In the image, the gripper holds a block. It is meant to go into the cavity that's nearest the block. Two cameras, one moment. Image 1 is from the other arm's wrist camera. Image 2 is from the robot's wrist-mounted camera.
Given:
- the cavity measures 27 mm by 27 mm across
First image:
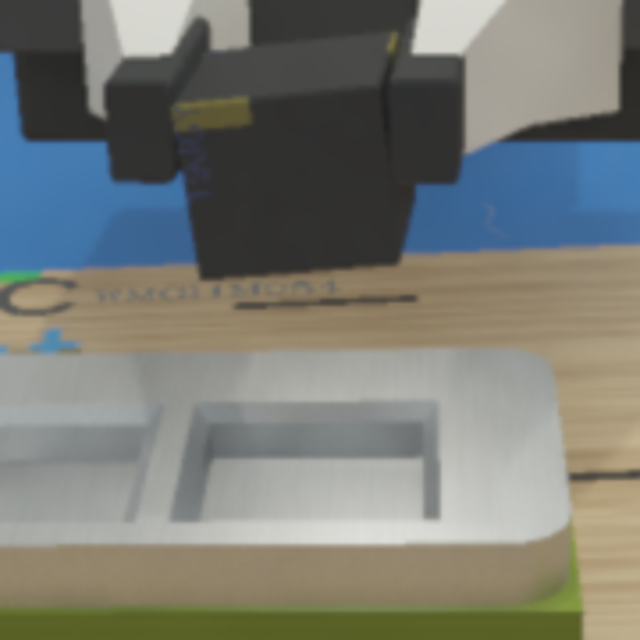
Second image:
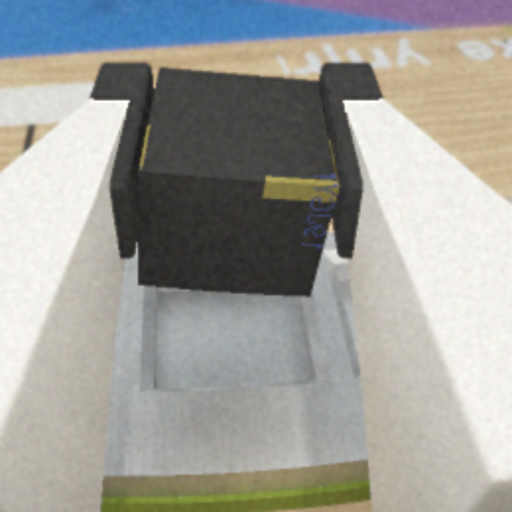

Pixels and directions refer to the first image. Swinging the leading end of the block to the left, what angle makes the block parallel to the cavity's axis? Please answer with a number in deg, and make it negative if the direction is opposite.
+5

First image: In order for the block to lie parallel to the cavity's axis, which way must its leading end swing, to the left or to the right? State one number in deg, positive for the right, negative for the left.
-5

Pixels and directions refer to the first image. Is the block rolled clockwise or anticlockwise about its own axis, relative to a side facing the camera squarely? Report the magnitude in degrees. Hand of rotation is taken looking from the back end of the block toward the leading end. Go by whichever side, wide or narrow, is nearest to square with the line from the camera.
clockwise, 10°

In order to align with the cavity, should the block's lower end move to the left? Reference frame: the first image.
yes

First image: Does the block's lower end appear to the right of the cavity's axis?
yes

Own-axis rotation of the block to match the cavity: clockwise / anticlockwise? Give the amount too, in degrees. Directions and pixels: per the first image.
anticlockwise, 4°

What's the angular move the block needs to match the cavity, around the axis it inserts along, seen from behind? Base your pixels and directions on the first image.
4 degrees counterclockwise

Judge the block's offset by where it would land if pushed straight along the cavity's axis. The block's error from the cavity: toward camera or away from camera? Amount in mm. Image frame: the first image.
Away from camera, 5 mm.
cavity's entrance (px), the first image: (310, 458)
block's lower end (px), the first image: (311, 239)
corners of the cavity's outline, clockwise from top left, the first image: (208, 409), (423, 407), (423, 511), (187, 513)
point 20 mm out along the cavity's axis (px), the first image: (304, 304)
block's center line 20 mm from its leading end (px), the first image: (288, 72)
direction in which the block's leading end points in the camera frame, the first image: [0.14, 0.90, 0.42]
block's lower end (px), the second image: (225, 234)
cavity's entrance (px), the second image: (230, 317)
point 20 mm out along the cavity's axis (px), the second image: (229, 236)
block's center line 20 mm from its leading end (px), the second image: (239, 122)
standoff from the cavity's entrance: 26 mm
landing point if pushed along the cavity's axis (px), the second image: (227, 342)
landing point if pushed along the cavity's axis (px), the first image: (319, 437)
